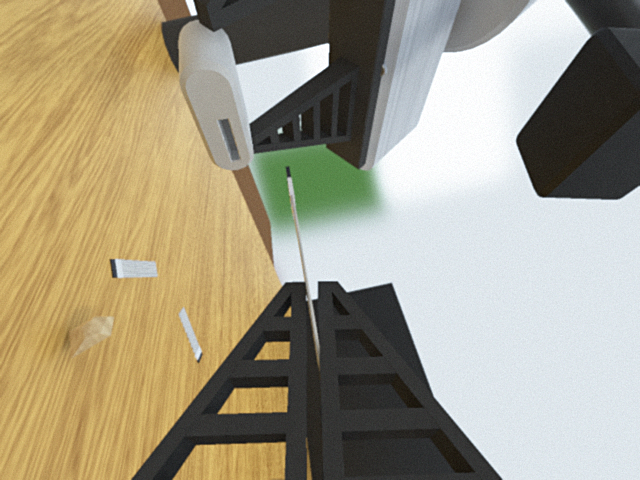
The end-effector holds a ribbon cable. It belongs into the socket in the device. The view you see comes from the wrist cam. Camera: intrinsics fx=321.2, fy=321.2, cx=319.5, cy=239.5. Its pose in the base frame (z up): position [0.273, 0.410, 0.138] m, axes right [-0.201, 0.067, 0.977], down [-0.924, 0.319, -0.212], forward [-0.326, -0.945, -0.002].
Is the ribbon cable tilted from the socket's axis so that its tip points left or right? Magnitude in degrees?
2° right
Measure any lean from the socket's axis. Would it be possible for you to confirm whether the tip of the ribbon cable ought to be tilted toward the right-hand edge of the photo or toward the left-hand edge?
It ought to be tilted toward the left-hand edge.
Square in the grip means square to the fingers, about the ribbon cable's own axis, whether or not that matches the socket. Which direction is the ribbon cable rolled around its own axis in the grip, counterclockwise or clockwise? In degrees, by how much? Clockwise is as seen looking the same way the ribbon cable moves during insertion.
1° counterclockwise
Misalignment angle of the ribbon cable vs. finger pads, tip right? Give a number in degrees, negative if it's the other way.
-9
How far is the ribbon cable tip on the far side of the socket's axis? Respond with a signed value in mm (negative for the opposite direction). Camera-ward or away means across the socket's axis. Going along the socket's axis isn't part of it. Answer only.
15.5
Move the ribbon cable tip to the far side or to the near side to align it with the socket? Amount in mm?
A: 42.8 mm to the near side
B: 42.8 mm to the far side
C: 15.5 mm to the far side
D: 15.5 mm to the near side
D
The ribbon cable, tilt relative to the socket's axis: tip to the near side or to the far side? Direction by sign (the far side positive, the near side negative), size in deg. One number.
0
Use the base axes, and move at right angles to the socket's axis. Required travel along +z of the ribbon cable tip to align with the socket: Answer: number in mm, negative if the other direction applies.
-11.6
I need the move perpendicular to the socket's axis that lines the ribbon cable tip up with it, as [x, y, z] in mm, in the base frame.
[12.4, 12.1, -11.6]
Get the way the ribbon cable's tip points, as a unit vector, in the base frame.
[0.69, -0.73, 0.01]
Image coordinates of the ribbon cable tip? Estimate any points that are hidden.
(289, 180)
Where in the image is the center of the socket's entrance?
(230, 142)
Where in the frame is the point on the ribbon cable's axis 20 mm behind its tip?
(299, 239)
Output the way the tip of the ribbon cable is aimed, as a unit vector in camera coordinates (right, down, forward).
[-0.18, -0.87, 0.47]
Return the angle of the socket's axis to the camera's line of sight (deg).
43
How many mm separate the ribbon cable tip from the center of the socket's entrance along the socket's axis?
2.2 mm
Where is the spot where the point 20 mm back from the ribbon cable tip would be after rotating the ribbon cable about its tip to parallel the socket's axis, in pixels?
(301, 238)
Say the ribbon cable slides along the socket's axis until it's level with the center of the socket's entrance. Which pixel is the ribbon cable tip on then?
(287, 174)
